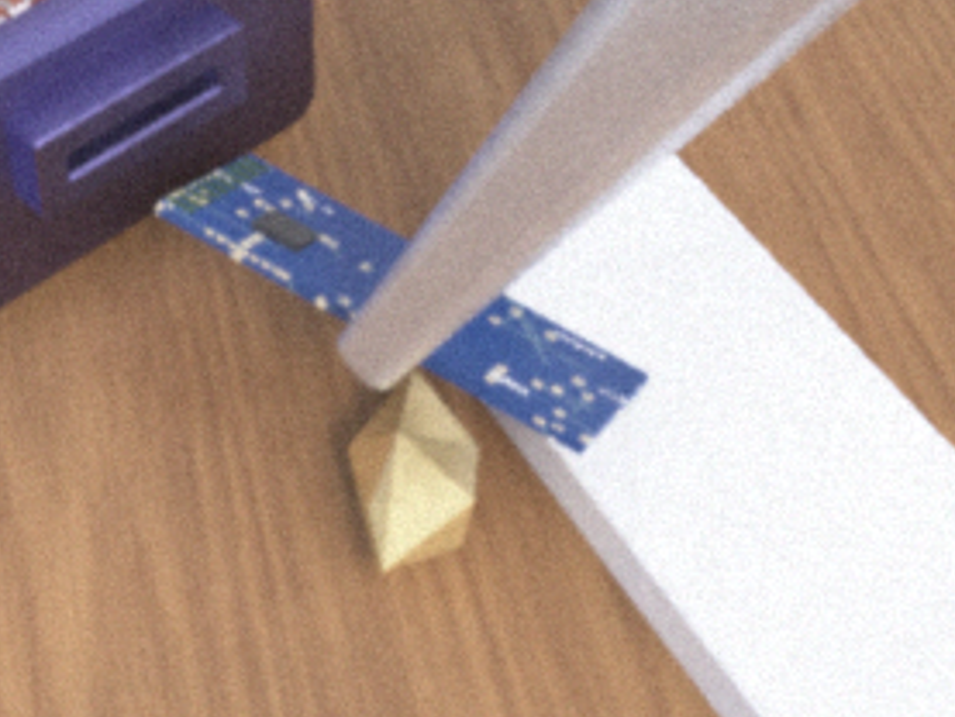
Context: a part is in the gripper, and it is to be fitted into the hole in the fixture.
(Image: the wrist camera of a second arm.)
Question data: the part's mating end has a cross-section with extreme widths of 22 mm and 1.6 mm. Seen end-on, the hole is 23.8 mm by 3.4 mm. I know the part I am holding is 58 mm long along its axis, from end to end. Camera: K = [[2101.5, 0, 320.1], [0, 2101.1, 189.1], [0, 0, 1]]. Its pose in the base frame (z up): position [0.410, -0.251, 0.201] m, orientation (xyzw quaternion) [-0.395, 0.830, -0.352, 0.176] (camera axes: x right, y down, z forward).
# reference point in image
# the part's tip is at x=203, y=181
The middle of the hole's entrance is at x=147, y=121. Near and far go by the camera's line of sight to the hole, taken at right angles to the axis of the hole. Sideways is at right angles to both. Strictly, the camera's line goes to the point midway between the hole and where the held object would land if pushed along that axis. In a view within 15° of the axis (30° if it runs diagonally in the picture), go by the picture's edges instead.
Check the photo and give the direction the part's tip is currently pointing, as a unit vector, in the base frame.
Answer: [0.94, 0.31, 0.13]
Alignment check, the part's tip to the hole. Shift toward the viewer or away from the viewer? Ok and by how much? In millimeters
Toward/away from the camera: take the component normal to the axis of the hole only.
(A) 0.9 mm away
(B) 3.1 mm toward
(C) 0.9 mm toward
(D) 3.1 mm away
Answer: B
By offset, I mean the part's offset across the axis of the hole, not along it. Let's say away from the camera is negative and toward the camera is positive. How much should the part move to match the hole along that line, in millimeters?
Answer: +3.1 mm
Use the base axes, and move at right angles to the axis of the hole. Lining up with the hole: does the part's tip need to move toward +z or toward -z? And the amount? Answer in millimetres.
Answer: 3.5 mm +z
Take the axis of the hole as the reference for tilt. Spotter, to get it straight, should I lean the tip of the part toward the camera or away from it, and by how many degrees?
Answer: Away from the camera, 14°
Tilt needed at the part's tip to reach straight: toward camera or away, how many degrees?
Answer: Away, 14°
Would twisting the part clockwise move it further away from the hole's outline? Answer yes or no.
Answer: Yes
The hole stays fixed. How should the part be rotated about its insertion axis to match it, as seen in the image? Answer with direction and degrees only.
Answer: counterclockwise 24 degrees
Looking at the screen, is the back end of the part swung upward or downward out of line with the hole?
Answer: upward
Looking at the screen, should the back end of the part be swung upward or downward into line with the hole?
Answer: downward
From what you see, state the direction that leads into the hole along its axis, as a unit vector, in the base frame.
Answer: [1.00, 0.07, 0.00]
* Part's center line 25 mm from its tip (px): x=374, y=277
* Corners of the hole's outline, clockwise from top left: x=70, y=156, x=218, y=67, x=219, y=87, x=72, y=176
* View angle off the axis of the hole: 53°
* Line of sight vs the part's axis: 69°
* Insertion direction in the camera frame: [-0.68, -0.50, 0.54]
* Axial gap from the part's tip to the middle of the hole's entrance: 10.2 mm
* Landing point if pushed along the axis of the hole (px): x=150, y=141
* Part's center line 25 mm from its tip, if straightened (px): x=343, y=287
